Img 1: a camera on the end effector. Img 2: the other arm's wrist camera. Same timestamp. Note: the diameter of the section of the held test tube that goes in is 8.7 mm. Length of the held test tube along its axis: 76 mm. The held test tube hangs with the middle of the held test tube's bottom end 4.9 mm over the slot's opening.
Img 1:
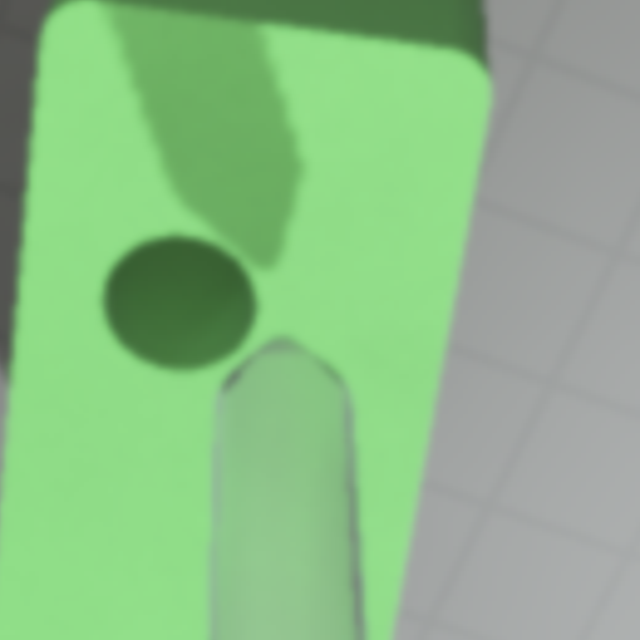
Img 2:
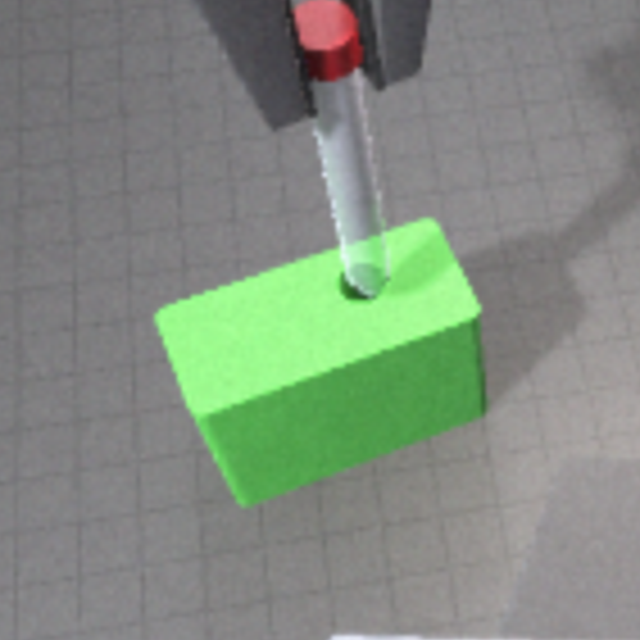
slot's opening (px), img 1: [179, 304]
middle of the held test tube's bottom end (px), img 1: [282, 348]
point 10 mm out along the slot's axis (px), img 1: [168, 381]
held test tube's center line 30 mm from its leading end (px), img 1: [286, 621]
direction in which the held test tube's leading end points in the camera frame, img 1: [-0.03, -0.54, 0.84]
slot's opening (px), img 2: [362, 282]
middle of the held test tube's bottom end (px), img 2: [372, 293]
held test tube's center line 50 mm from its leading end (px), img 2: [342, 134]
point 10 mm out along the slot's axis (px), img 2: [355, 254]
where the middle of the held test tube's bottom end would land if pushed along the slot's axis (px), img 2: [375, 306]
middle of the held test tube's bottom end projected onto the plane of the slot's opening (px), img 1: [285, 311]
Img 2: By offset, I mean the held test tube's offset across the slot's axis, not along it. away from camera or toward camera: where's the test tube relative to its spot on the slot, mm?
toward camera, 6.7 mm
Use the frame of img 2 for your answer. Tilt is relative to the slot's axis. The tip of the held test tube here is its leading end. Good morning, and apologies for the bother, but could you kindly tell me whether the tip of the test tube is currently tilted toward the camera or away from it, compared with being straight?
Away
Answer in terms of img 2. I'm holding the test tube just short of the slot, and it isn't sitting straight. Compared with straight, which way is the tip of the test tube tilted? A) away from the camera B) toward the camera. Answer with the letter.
A
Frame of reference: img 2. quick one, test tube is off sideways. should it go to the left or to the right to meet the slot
to the left
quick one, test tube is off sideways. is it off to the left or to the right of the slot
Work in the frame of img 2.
to the right
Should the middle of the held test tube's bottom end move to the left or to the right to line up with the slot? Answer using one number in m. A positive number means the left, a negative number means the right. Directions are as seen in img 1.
+0.0069
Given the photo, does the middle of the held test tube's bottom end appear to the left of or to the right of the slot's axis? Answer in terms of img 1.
right
